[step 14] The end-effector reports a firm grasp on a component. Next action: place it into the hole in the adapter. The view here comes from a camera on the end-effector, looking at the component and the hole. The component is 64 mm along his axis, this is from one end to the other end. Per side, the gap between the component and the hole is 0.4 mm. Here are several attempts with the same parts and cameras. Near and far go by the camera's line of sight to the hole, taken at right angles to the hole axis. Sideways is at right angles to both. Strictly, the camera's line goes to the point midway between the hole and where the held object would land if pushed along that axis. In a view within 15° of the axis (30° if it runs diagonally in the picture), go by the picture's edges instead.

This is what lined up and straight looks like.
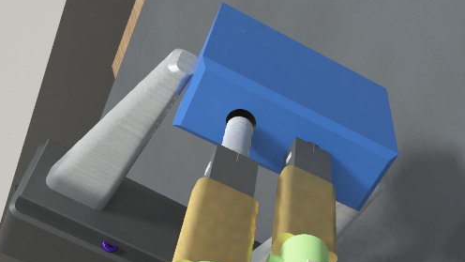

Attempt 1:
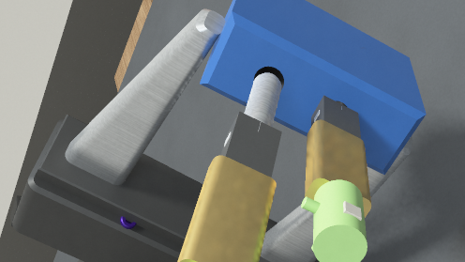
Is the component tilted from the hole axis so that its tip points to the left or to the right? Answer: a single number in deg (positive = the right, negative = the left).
4

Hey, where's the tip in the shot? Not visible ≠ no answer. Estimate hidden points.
(268, 82)

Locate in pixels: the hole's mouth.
(268, 81)

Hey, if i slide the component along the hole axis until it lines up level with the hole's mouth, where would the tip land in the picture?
(270, 67)

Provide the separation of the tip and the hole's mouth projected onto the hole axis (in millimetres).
8.1 mm

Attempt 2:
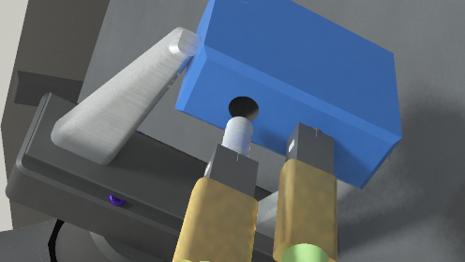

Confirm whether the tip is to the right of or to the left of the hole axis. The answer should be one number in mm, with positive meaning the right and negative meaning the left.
-0.1

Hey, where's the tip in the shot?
(240, 126)

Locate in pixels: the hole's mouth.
(243, 109)

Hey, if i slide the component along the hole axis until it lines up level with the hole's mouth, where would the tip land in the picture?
(241, 117)

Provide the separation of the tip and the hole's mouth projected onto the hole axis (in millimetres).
3.1 mm

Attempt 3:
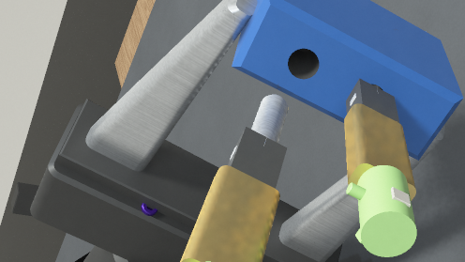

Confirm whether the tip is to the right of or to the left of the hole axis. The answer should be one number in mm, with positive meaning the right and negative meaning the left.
-4.9

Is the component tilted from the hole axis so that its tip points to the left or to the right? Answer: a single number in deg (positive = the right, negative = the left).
6

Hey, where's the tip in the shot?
(275, 104)

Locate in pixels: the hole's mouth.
(303, 64)

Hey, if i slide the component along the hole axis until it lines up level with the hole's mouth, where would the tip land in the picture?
(276, 91)

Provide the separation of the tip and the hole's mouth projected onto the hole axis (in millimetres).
6.4 mm

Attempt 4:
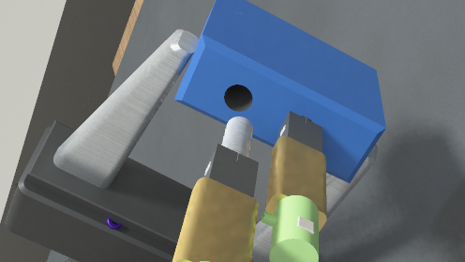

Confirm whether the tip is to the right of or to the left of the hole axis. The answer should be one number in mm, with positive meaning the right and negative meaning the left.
1.7

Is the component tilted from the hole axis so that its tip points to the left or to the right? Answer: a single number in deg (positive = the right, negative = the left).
0

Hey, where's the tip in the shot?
(240, 126)

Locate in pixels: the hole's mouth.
(238, 98)

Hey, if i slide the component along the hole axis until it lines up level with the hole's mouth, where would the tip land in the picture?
(246, 98)

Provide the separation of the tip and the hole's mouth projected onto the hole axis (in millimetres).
14.1 mm

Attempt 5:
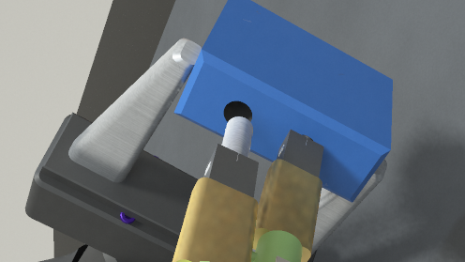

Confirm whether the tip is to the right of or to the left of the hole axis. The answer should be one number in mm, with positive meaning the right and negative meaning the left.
1.3

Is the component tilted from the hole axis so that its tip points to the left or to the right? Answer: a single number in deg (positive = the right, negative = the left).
-4

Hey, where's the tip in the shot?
(240, 126)

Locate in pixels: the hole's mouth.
(237, 114)

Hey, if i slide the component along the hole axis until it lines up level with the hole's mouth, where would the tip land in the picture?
(246, 108)

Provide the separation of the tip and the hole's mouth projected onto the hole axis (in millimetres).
7.9 mm

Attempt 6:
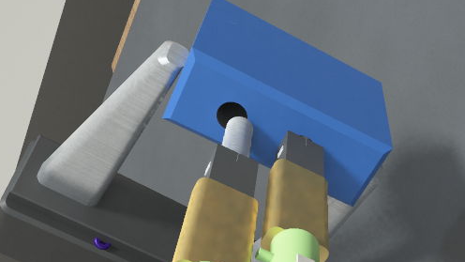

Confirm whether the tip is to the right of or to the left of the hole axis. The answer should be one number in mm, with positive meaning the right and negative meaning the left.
2.1

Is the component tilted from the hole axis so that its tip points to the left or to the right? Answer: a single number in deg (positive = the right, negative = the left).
0

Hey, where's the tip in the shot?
(240, 126)

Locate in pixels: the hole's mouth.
(231, 116)

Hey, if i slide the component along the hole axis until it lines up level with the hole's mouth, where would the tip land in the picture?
(240, 126)

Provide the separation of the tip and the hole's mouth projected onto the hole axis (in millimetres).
0.1 mm

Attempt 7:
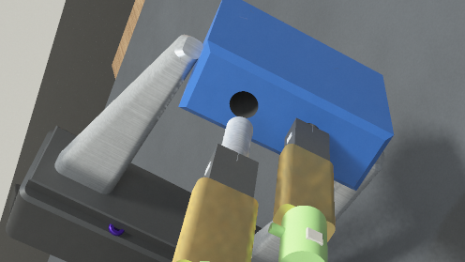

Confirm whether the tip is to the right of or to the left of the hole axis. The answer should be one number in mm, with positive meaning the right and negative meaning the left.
0.2

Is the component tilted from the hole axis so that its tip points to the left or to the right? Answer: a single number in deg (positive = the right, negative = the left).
0

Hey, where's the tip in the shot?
(240, 126)

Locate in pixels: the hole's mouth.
(243, 105)

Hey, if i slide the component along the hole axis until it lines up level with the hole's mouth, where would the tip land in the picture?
(244, 104)

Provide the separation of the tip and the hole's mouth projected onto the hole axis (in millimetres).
10.8 mm
